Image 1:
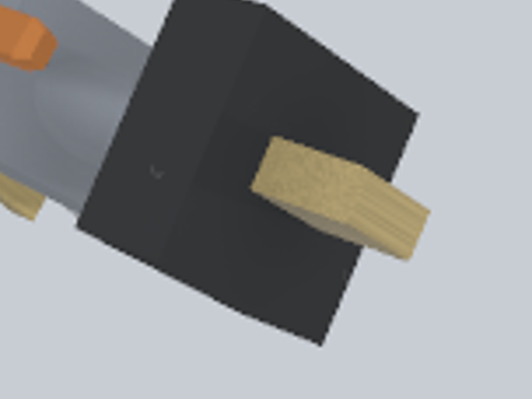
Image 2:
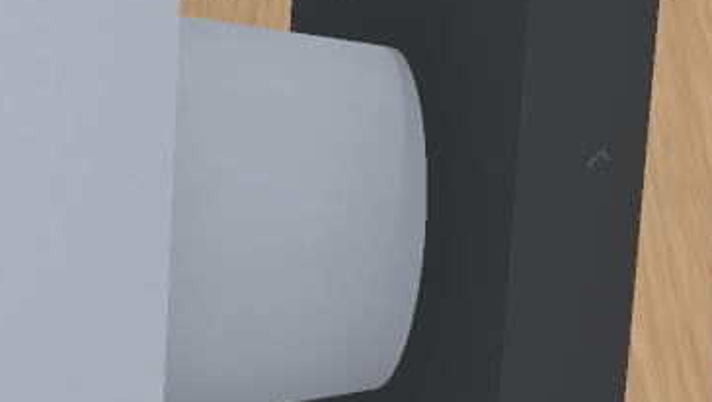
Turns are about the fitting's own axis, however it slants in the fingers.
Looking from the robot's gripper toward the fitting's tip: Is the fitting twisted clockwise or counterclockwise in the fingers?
Clockwise
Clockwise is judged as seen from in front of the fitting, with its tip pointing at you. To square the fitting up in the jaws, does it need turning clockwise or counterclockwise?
Clockwise
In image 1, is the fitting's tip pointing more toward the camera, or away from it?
Toward
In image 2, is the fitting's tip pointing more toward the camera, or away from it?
Away
